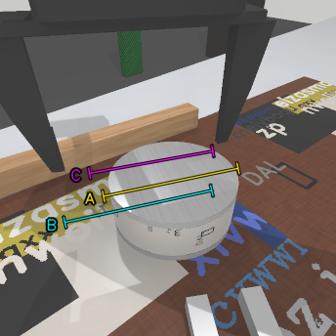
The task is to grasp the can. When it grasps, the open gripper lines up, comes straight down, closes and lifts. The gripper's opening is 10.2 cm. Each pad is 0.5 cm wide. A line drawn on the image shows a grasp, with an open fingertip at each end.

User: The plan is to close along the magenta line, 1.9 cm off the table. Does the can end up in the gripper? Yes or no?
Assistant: No
